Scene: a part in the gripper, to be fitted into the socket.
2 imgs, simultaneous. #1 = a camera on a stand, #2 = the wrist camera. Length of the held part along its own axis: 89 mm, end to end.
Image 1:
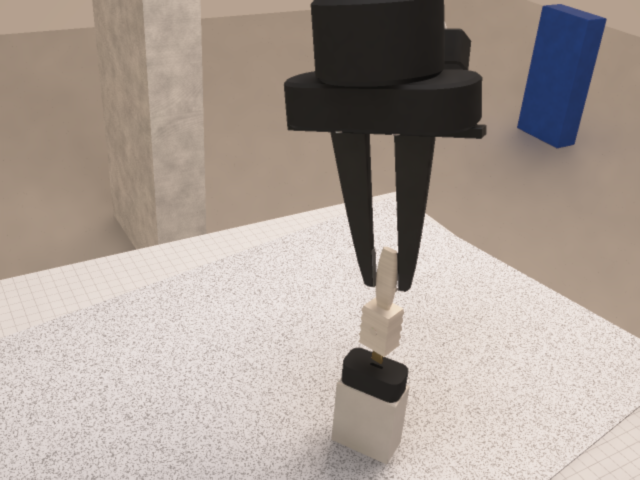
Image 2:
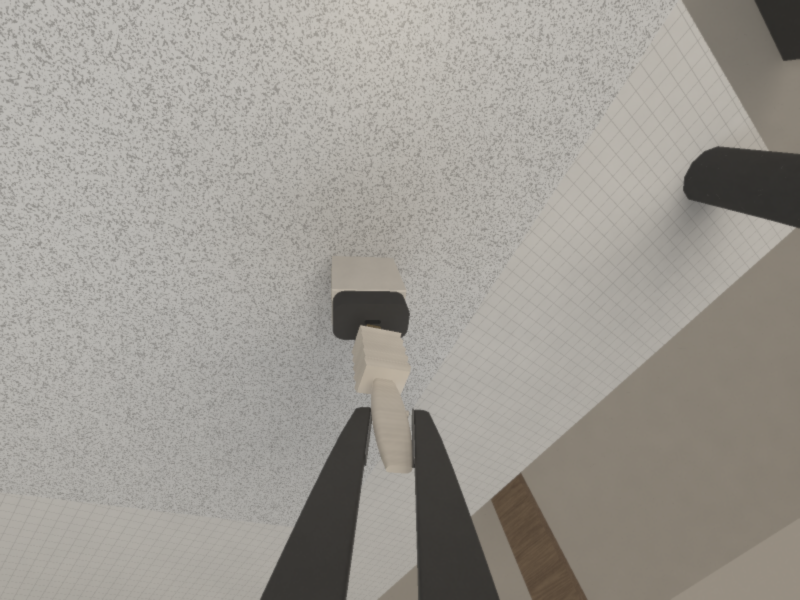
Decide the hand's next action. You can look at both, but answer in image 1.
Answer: Roll the part 13° anticlockwise, as seen from its tail end. Then slide it straight in.
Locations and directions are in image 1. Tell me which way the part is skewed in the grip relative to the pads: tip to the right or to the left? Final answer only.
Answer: left
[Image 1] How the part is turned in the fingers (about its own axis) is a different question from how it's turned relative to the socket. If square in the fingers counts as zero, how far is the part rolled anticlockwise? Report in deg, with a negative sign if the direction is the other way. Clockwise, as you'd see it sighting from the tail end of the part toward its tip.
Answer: -16
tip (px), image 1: (377, 360)
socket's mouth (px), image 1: (376, 365)
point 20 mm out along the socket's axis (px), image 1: (379, 342)
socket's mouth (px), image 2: (372, 322)
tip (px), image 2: (373, 326)
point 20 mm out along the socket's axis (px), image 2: (376, 342)
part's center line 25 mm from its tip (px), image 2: (378, 354)
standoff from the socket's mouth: 4.7 mm
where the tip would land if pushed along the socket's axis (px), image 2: (372, 322)
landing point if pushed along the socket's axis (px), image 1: (376, 366)
